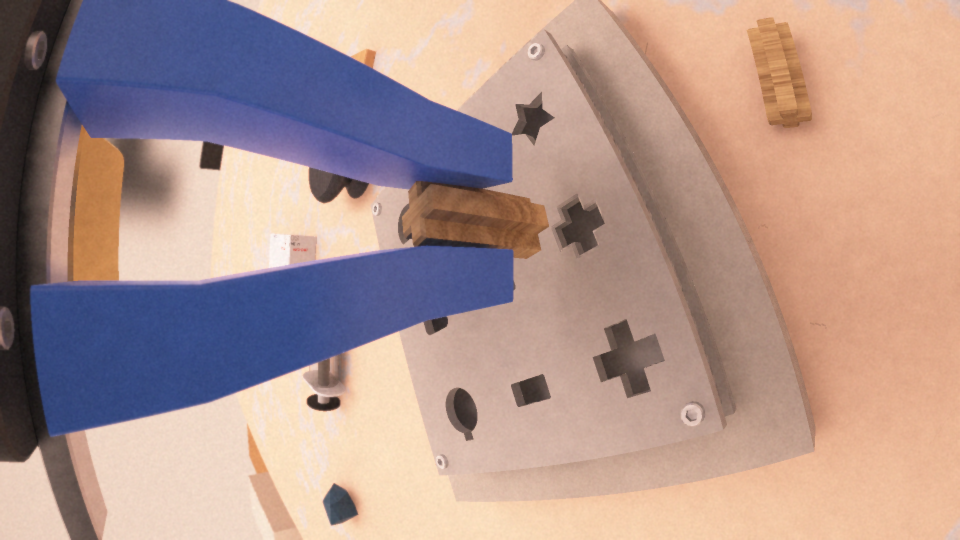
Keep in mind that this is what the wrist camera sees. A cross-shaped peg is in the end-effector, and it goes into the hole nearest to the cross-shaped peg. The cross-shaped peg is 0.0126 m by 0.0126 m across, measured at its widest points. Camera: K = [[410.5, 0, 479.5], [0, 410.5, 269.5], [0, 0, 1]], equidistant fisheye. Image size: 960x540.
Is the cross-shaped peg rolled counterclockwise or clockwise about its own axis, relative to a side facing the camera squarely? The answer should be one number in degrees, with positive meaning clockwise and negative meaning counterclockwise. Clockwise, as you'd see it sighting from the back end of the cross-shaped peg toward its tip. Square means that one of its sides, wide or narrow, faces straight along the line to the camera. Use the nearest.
-30.6
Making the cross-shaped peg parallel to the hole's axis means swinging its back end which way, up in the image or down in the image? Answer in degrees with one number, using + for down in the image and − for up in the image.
0.8
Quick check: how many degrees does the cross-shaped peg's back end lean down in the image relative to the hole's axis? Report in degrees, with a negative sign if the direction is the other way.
-0.8
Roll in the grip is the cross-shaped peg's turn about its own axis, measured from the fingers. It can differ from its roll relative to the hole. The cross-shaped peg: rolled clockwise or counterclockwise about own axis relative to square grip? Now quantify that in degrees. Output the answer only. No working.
20.4° counterclockwise
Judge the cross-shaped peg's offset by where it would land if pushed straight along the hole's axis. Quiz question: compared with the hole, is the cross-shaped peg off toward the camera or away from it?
Away from it
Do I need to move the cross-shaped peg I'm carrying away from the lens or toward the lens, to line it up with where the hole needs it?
I need to move it toward the lens.
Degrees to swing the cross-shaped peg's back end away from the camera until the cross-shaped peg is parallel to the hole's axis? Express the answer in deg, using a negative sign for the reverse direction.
-11.6
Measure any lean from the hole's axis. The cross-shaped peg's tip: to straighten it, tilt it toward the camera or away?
Away, by 11.6°.
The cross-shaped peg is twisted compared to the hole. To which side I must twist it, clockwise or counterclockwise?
Counterclockwise
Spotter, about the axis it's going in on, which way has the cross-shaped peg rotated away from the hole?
Clockwise
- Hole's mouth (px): (577, 225)
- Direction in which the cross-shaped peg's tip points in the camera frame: [0.83, 0.06, 0.55]
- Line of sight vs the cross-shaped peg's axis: 50.4°
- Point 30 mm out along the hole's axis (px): (492, 211)
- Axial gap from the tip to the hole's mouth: 14 mm
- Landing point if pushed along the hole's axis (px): (565, 233)
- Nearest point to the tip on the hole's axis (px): (543, 219)
